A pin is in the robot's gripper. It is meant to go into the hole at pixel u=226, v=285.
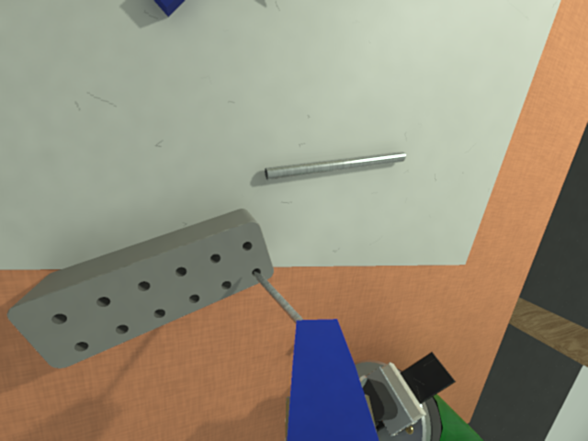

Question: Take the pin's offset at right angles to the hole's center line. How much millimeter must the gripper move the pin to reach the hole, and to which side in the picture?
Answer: 18 mm to the left
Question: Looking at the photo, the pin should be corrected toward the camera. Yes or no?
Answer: No
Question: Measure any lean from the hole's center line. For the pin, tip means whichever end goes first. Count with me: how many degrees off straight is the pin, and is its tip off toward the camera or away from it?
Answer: 15.3 degrees, toward the camera.
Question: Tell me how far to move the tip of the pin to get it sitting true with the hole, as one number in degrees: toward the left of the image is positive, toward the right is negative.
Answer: -13.5°
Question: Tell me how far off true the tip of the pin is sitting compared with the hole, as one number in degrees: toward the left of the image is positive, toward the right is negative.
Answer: 13.5°
